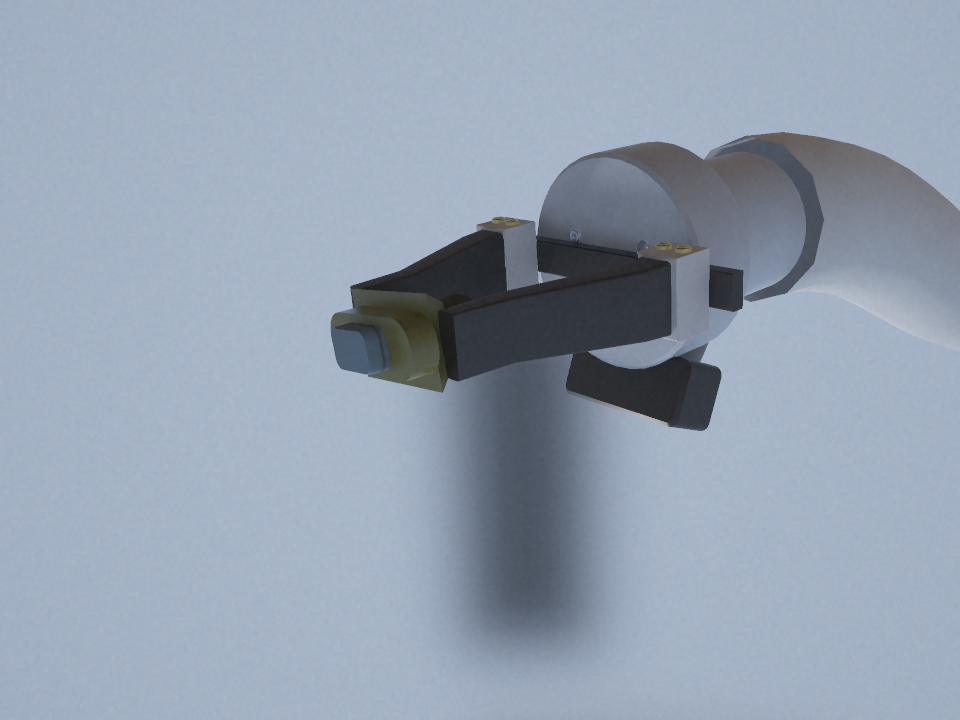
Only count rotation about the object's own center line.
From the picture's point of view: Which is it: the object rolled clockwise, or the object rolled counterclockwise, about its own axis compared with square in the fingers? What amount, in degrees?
8.2° counterclockwise
